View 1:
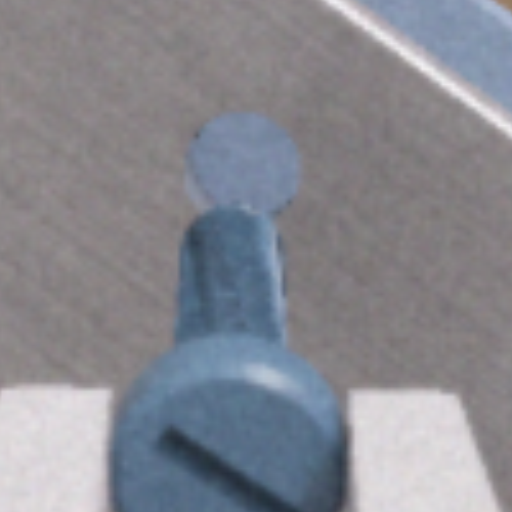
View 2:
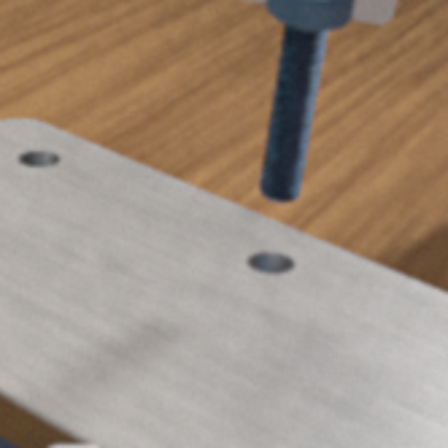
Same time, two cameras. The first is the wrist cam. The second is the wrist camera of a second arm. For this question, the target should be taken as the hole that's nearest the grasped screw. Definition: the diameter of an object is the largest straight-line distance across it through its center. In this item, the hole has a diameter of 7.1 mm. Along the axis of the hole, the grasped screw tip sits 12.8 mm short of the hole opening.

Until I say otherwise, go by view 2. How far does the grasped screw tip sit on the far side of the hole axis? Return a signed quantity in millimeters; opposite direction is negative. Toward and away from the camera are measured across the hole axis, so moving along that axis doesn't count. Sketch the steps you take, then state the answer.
Tip at (279, 191), hole at (271, 262)
Gap along the axis ≈ 12.8 mm
Pushed straight in, it lands at (273, 272)
Its miss has a component of 9.3 px toward the camera
Scale that way ≈ 3.12 px/mm
Offset = 9.3 / 3.12 = 3.0 mm
Answer: -3.0
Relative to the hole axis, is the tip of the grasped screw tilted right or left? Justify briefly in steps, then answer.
Tip at (279, 191)
20 mm back along its center line: (299, 69)
If it were straight, that would be at (287, 57)
The difference has a component of 11.9 px right
At about 7.46 px/mm, that's 11.9 / 7.46 = 1.6 mm
Its tail end leans asin(1.6 / 20) = 5° that way, so its tip points left
Answer: left
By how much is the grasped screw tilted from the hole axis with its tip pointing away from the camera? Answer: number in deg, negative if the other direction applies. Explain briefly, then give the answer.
If it were straight, the grasped screw would be seen about 66° from end-on
It's seen about 56° from end-on
Its tail end leans 66 - 56 = 10° toward the camera, so its tip points away from the camera
Answer: 10
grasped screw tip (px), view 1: (232, 251)
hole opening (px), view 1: (241, 170)
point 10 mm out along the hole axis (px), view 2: (274, 200)
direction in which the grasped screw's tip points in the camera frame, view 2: [-0.14, 0.80, 0.59]
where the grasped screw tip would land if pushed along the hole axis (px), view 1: (253, 219)
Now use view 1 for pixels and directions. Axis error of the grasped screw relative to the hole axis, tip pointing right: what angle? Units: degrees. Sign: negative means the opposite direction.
-5
